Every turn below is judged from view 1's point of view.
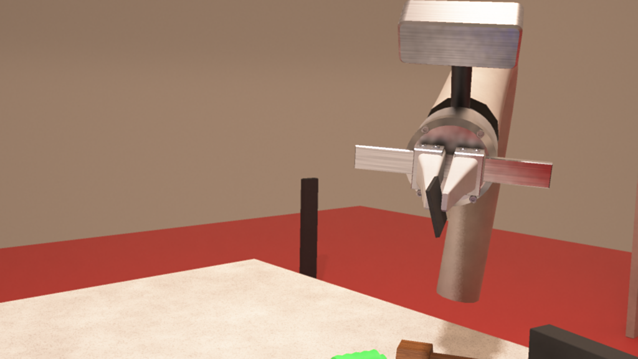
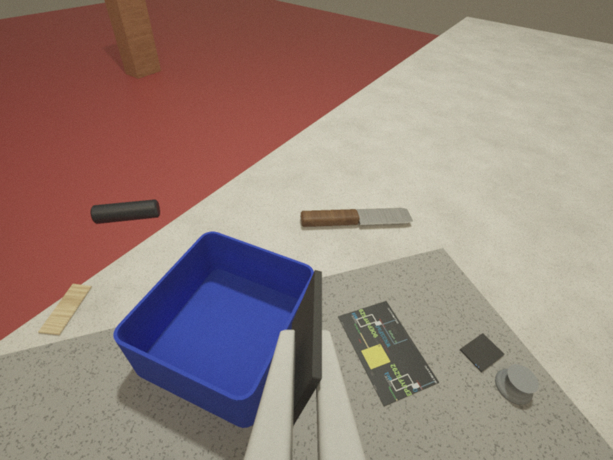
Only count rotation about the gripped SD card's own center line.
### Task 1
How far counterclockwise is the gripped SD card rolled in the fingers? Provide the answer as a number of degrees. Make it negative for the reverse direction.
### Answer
17
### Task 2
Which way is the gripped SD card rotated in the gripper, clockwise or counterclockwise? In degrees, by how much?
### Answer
Counterclockwise, 17 deg
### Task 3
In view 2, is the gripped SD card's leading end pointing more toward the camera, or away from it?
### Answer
Away
